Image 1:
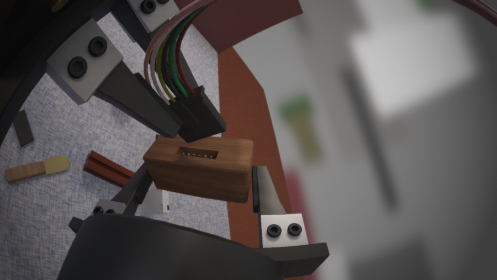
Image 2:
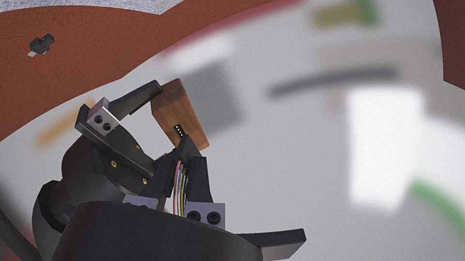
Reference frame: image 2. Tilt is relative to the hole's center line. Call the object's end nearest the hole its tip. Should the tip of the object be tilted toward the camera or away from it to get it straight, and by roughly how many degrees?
Toward the camera, 18°
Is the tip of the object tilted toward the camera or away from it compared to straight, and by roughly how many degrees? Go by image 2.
Away from the camera, 18°
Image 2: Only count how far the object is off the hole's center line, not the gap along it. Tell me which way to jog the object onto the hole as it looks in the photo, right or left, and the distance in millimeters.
Left, 4.4 millimeters
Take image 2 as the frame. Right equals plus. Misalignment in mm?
4.4 mm
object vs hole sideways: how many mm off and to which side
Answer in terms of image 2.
4.4 mm, right
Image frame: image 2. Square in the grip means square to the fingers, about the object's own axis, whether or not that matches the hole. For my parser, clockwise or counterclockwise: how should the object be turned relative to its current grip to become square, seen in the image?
clockwise
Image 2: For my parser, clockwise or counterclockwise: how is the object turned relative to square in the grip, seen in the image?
counterclockwise
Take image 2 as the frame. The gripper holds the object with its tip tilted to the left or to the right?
The tip is tilted to the right.
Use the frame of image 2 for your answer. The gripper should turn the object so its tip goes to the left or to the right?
So the tip goes to the left.
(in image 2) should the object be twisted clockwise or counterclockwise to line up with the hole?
clockwise
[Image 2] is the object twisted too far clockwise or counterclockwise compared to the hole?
counterclockwise
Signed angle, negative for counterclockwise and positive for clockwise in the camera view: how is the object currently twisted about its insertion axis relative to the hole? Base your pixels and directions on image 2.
-8°
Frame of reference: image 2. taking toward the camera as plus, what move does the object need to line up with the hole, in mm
+4.5 mm
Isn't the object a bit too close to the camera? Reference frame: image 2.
No
